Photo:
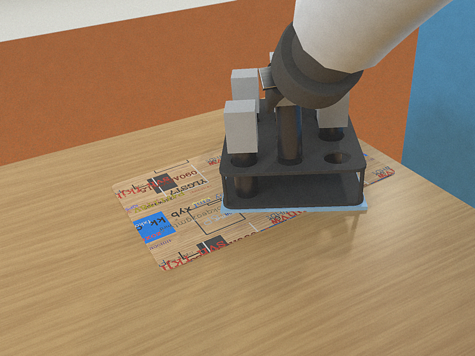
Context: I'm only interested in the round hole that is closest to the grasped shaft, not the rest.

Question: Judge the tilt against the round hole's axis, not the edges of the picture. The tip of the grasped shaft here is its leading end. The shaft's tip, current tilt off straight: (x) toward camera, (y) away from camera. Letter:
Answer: x

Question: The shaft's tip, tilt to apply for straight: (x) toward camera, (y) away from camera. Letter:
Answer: y

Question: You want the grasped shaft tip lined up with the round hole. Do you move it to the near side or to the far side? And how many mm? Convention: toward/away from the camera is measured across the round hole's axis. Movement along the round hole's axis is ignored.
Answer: Hard to tell from this view: somewhere between 6.0 mm to the near side and 5.0 mm to the far side. I'd look again from closer, or from another side.

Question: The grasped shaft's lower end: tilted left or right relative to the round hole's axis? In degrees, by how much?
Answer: 1° right
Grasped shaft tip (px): [290, 154]
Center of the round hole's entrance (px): [290, 158]
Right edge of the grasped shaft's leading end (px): [302, 153]
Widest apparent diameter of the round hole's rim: 25 px
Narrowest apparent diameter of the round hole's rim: 13 px
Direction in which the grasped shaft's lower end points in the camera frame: [0.09, 0.88, 0.47]
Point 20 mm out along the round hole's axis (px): [289, 143]
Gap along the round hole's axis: 6.2 mm
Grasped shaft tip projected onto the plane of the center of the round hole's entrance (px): [290, 158]
